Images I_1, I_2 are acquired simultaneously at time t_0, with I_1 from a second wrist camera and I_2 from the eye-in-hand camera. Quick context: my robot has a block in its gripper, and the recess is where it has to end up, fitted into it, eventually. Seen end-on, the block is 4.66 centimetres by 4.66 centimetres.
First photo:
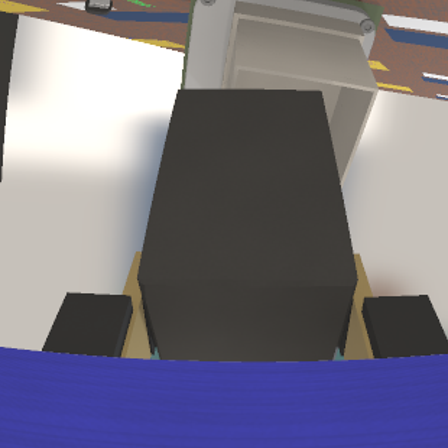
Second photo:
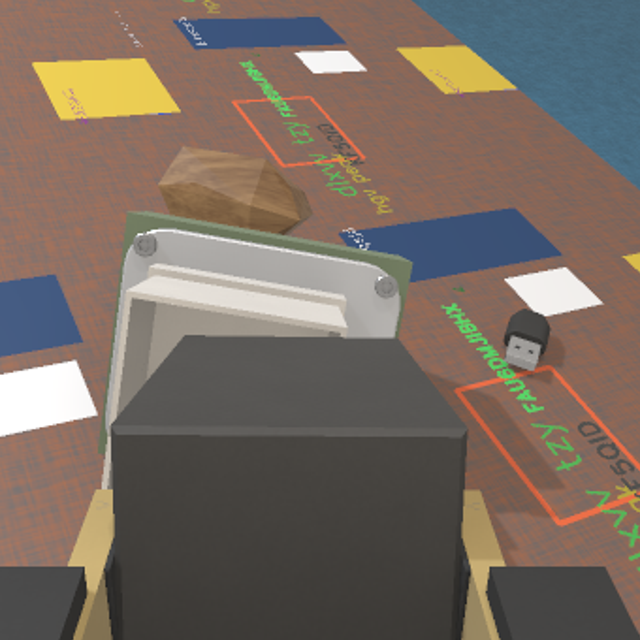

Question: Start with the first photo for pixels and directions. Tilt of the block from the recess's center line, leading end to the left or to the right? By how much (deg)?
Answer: 0°

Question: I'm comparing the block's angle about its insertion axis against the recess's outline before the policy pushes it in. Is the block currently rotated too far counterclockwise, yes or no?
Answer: Yes.

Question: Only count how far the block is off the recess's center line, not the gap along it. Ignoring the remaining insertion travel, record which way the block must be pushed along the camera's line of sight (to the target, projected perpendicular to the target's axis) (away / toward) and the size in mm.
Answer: Away, 4 mm

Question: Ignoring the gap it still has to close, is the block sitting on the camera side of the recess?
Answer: Yes
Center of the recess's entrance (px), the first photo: (292, 135)
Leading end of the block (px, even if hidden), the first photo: (248, 144)
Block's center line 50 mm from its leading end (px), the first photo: (247, 254)
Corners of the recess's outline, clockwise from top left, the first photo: (238, 69), (374, 92), (337, 191), (219, 176)
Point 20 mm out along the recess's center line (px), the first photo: (296, 170)
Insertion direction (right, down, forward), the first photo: [-0.03, -0.68, 0.74]
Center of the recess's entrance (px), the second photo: (221, 416)
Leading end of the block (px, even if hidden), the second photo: (290, 438)
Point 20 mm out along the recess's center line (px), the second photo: (214, 439)
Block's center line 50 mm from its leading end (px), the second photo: (289, 519)
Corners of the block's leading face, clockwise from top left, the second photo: (189, 338), (392, 341), (385, 531), (192, 531)
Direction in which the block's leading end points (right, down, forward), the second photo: [-0.05, -0.21, 0.98]
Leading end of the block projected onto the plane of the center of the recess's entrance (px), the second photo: (290, 427)
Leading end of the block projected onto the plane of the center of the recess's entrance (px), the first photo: (249, 129)

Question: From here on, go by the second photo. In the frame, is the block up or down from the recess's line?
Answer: It's down from the line in the frame.
